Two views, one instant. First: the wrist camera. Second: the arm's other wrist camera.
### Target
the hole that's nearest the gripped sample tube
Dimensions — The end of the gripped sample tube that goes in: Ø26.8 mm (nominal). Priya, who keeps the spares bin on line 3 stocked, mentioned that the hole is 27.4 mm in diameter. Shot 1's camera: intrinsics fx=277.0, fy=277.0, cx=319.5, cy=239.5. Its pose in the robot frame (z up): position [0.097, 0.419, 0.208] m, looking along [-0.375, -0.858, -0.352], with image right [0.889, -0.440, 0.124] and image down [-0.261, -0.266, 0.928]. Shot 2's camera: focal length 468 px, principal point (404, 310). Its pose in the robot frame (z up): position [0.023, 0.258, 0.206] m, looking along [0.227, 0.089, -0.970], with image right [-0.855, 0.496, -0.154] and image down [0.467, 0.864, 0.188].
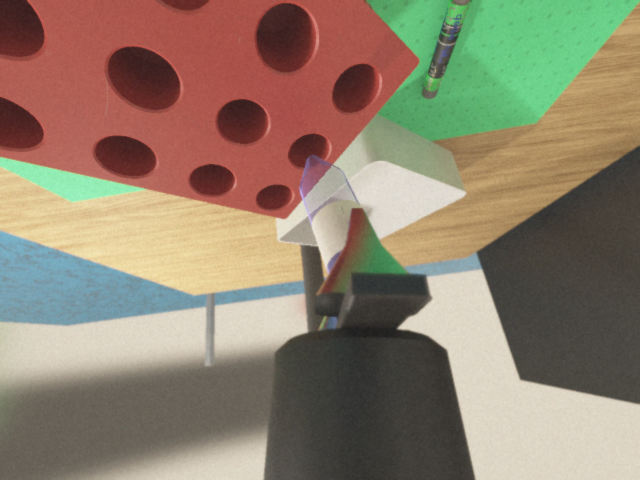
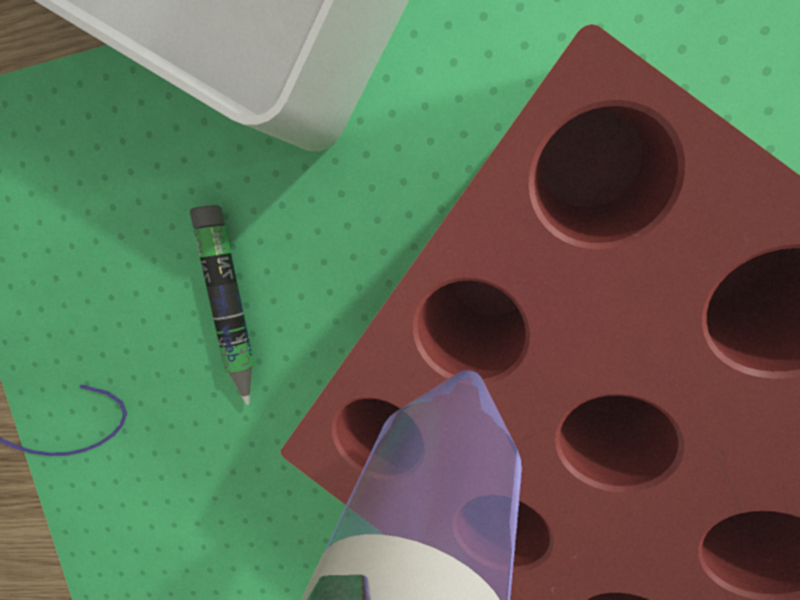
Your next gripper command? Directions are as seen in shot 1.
Tilt the gripped sample tube's tail end 6° farther from the camera, pivoting on its tip. Shift the gripped sample tube 6.4 mm farther from the camera. Then guide it straight in.

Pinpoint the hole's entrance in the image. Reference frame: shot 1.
(310, 152)

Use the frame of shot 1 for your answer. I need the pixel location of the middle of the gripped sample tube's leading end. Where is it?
(312, 159)

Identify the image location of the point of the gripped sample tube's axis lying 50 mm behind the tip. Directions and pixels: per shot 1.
(337, 218)

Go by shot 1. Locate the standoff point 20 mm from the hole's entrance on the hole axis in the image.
(318, 174)

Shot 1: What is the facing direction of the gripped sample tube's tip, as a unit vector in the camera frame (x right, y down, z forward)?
[-0.27, -0.76, 0.59]

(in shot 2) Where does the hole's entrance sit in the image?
(469, 333)

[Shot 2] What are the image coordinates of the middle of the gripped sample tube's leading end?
(468, 382)

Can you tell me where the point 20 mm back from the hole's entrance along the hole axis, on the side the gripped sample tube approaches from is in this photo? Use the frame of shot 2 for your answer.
(453, 372)

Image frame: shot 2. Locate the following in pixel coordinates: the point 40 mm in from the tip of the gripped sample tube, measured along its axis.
(427, 532)

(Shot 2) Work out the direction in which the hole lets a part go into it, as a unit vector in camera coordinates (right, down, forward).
[0.29, -0.37, 0.88]

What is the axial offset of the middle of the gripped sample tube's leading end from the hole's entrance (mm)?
13.4 mm

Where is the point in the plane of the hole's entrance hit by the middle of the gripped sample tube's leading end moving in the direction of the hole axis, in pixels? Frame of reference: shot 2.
(477, 355)

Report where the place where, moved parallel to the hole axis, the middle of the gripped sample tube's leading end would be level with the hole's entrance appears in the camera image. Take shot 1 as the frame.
(306, 145)
